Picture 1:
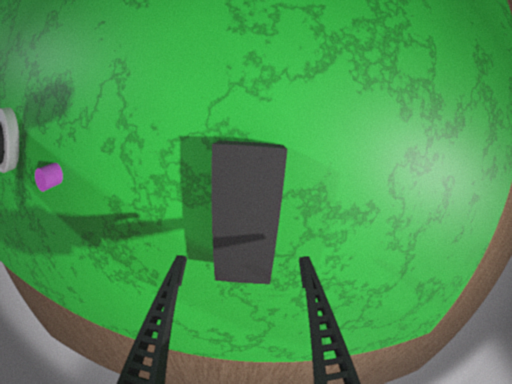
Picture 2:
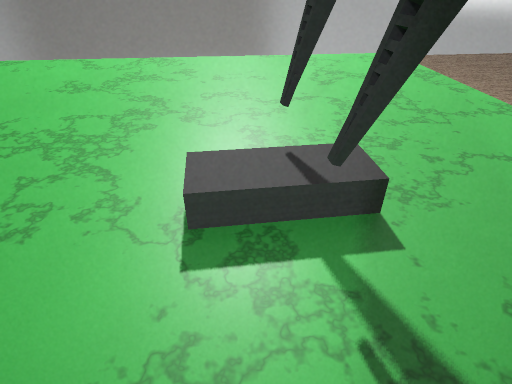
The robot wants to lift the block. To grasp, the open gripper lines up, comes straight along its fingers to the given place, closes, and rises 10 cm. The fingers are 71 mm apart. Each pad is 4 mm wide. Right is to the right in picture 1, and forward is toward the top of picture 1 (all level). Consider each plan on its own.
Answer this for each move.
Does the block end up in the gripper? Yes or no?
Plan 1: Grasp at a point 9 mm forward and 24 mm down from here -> Yes
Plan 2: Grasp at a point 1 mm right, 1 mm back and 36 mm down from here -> Yes
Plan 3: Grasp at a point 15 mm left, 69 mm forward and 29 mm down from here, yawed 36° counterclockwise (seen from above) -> No
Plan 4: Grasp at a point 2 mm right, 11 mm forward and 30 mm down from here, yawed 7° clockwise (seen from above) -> Yes
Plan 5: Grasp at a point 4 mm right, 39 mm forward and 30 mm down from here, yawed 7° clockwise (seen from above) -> Yes
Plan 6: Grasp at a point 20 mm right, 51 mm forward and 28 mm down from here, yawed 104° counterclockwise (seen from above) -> No
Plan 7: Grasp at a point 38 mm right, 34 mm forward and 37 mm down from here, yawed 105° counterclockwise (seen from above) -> No
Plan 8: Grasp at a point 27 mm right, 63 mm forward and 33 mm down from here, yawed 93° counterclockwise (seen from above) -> No
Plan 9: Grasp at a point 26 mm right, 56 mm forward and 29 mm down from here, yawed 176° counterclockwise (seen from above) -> No
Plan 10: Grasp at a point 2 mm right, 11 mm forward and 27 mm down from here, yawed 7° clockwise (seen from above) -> Yes
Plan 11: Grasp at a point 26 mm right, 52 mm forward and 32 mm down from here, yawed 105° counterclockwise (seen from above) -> No
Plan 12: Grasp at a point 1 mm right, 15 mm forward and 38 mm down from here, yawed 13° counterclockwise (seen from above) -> Yes
